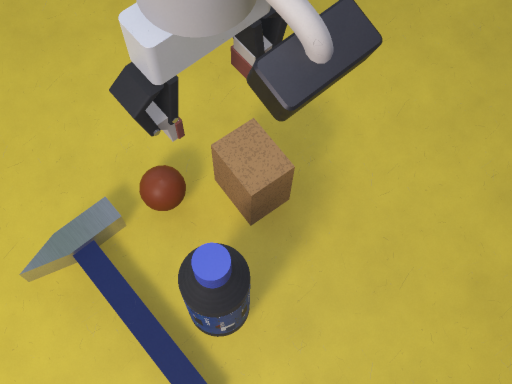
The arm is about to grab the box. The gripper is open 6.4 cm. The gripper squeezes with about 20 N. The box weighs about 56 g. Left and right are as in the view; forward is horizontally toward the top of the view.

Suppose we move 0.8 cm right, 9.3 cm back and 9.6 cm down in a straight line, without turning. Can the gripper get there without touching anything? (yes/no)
no
